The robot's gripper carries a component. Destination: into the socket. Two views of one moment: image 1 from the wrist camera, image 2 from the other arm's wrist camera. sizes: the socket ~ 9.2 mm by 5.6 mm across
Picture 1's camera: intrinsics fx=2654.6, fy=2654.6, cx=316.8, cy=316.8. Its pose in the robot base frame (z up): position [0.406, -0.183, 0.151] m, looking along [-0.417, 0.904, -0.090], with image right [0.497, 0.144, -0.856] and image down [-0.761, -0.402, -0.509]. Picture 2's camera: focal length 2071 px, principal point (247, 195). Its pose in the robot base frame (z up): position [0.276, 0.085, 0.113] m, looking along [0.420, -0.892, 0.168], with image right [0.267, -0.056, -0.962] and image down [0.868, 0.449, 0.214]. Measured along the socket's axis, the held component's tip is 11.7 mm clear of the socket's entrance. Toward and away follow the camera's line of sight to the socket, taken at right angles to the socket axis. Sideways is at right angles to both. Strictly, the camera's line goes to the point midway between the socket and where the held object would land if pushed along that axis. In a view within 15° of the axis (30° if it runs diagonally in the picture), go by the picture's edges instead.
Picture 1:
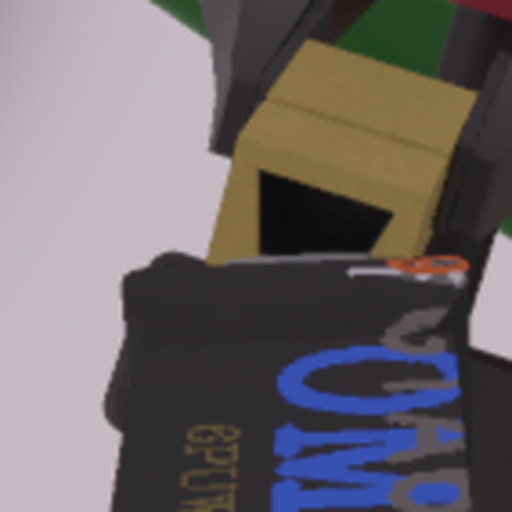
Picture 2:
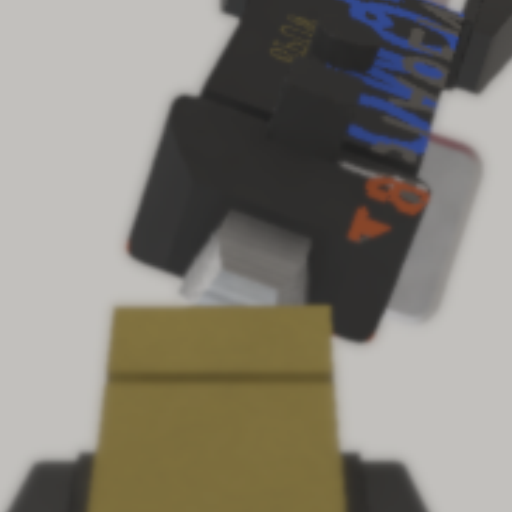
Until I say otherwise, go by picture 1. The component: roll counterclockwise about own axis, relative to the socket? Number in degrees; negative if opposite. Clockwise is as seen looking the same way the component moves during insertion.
+17
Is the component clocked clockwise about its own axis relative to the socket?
no
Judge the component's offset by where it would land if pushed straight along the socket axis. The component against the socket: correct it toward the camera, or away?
away
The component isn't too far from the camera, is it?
No, it isn't.
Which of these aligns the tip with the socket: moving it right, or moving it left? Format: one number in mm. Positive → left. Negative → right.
+0.8
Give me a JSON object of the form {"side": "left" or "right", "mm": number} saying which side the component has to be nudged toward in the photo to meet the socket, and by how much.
{"side": "left", "mm": 0.8}
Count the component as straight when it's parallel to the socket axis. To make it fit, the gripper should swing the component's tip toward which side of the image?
Right
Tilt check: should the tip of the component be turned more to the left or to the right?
right
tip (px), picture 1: (302, 281)
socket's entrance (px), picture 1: (315, 230)
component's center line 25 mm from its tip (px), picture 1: (297, 471)
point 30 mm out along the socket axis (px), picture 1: (210, 415)
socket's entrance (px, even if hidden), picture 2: (221, 373)
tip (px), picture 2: (241, 301)
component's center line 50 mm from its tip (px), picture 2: (351, 36)
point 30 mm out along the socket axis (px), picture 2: (226, 165)
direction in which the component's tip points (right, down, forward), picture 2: [-0.19, 0.42, -0.89]
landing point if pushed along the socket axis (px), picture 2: (240, 393)
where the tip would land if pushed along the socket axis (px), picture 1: (337, 216)
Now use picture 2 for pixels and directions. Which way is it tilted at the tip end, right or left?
left
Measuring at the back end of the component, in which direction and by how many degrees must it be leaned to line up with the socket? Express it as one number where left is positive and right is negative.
+11°
